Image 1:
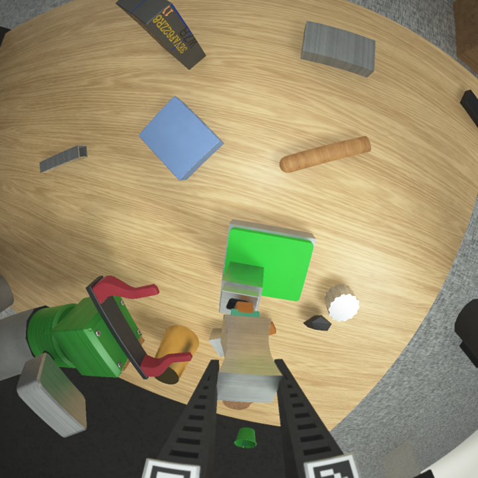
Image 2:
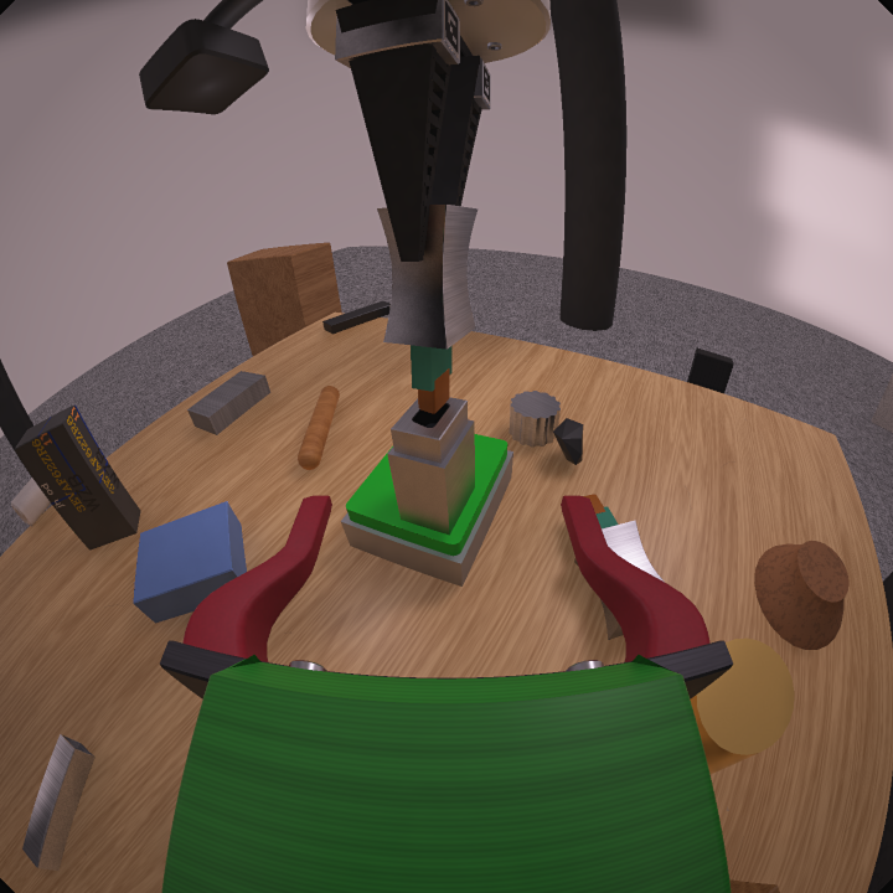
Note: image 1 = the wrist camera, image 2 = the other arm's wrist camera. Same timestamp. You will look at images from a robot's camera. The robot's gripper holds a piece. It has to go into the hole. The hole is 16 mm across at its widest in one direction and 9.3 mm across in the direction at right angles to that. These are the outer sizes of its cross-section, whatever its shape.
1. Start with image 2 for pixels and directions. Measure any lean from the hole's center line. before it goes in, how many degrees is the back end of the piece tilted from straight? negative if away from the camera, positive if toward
-6°
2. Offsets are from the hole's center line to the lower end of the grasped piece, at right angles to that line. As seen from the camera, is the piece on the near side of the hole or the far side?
far
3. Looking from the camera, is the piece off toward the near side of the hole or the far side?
Far side
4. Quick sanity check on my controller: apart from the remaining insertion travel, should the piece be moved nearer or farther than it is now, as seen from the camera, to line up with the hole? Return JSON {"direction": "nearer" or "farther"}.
{"direction": "nearer"}
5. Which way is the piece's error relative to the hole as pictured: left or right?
Right
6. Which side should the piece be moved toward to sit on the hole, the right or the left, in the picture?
left
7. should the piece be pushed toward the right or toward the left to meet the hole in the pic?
toward the left
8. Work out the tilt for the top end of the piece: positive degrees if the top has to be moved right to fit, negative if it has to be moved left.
-3°
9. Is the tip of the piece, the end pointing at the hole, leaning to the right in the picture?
No
